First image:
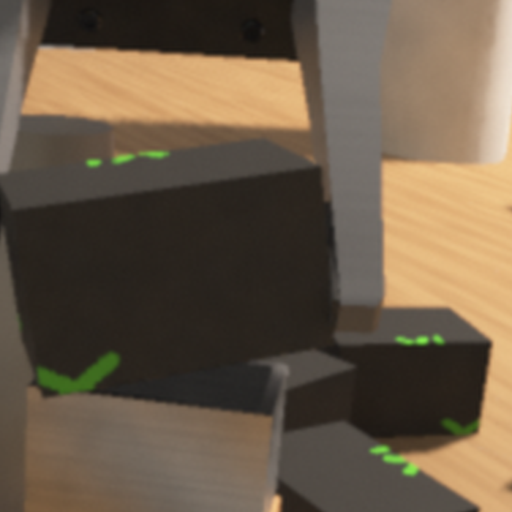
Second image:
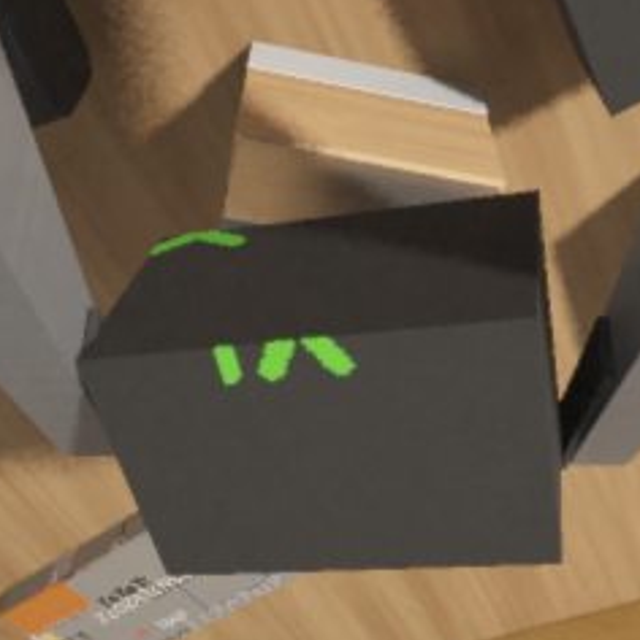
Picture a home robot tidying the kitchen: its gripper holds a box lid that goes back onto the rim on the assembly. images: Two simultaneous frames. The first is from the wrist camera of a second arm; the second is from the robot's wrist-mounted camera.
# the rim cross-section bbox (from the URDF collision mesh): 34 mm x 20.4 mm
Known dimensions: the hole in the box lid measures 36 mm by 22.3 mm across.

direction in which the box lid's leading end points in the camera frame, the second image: [0.17, -0.60, 0.78]
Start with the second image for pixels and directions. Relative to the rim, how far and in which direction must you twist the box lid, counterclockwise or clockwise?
Twist it 23° clockwise.
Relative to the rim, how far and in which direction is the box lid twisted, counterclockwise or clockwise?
It's twisted 23° counterclockwise.
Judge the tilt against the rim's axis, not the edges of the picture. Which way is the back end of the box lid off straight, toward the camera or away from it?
Toward the camera, by 2°.
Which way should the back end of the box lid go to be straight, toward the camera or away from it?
Away from the camera, by 2°.
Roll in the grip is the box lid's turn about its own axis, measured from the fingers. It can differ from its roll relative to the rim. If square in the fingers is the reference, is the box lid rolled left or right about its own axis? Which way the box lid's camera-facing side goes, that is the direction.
left
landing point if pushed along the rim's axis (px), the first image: (169, 369)
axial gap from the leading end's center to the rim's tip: 4.1 mm
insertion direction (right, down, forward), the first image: [-0.08, 0.94, 0.34]
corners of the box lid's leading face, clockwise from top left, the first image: (21, 340), (277, 297), (334, 347), (42, 400)
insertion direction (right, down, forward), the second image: [0.00, -0.63, 0.77]
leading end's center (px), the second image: (366, 324)
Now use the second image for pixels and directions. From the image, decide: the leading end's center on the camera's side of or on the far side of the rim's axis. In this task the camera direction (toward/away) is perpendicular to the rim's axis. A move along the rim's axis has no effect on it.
camera's side
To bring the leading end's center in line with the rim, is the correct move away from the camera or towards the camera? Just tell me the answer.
away
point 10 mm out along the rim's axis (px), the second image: (358, 371)
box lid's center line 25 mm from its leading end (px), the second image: (326, 462)
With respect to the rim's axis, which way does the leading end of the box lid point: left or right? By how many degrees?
right, 9°
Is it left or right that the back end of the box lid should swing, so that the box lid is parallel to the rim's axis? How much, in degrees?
right, 9°
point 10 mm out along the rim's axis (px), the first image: (167, 309)
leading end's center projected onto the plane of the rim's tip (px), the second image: (365, 305)
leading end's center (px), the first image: (171, 343)
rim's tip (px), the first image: (163, 375)
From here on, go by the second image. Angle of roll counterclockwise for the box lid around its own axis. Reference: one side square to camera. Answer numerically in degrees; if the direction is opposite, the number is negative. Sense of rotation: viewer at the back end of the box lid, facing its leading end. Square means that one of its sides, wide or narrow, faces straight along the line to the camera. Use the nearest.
+25
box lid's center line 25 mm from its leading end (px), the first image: (151, 173)
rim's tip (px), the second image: (357, 322)
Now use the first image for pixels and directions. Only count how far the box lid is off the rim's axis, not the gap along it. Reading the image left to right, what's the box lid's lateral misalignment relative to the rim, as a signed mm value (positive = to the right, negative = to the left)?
+0.9 mm
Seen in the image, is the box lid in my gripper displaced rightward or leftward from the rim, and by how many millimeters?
Rightward, 0.9 mm
